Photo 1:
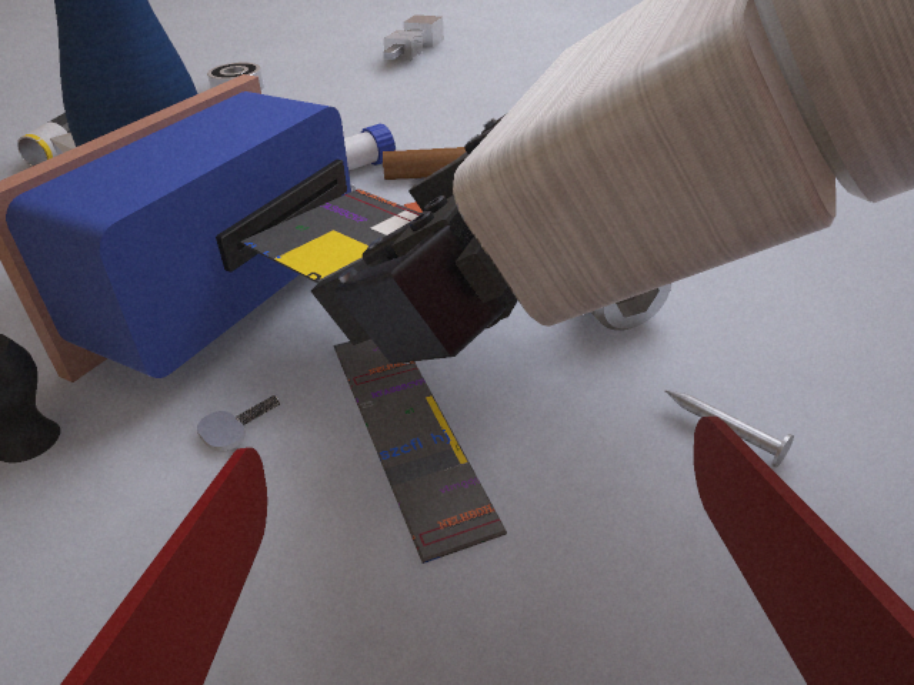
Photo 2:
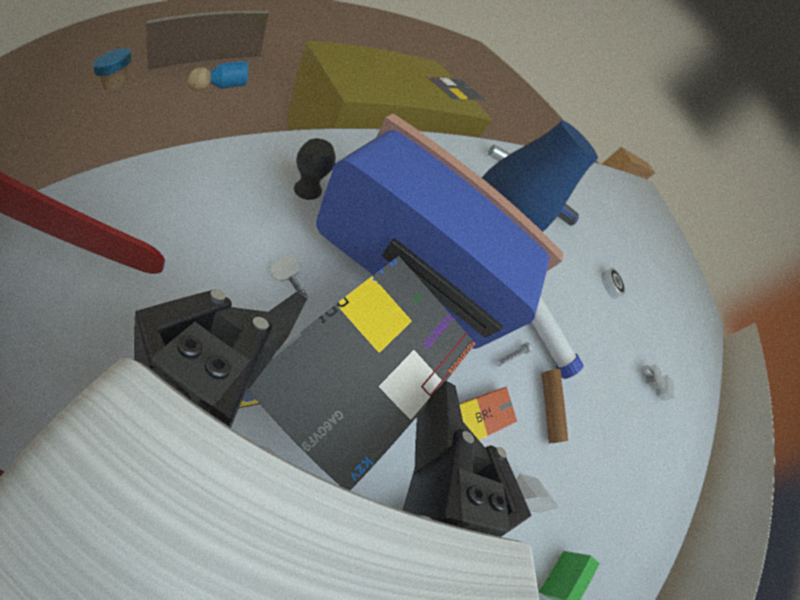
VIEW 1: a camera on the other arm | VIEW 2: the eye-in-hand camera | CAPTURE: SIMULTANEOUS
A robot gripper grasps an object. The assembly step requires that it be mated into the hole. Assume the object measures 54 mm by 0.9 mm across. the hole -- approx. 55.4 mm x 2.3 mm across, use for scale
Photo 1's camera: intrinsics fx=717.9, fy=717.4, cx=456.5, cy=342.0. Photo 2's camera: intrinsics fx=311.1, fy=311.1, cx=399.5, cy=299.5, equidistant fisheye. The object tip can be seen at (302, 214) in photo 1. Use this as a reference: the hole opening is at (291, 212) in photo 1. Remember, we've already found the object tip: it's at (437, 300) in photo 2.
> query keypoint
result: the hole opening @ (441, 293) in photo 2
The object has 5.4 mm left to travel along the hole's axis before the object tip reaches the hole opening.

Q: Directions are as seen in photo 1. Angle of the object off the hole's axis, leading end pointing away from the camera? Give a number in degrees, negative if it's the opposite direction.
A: 9.2
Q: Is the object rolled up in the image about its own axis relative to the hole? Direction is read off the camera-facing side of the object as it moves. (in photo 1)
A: Yes
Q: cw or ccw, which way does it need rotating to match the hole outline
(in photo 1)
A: ccw
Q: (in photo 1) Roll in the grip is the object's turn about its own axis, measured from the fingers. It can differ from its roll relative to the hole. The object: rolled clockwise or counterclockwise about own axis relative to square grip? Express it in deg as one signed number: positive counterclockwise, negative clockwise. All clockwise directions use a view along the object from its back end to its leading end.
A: -2.1
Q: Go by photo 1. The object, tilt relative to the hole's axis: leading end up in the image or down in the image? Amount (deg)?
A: Up, 6.7 degrees
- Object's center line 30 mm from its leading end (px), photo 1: (360, 240)
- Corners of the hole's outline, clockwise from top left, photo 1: (237, 244), (336, 178), (337, 184), (239, 251)
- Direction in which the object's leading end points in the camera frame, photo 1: [-0.76, -0.38, 0.53]
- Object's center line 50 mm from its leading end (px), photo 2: (363, 374)
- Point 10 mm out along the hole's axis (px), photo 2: (433, 307)
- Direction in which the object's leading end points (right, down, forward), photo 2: [0.62, -0.55, 0.56]
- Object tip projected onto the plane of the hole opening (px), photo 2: (442, 292)
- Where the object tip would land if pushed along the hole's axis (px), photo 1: (291, 211)
